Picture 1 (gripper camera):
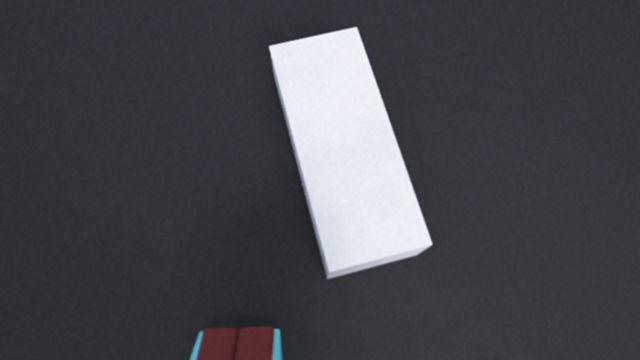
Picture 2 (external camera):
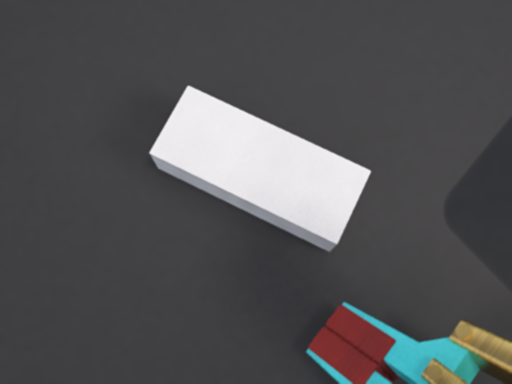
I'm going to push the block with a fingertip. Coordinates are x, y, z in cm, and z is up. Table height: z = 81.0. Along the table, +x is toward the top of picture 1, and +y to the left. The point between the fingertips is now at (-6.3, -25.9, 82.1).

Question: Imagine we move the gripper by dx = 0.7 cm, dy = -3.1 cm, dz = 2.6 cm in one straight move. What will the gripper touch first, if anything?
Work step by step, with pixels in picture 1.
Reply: Path of the gripper's tip: (242, 347) to (358, 320)
Height above the table: 1.1 cm to 3.8 cm
Nothing is in the way.
Answer: Nothing
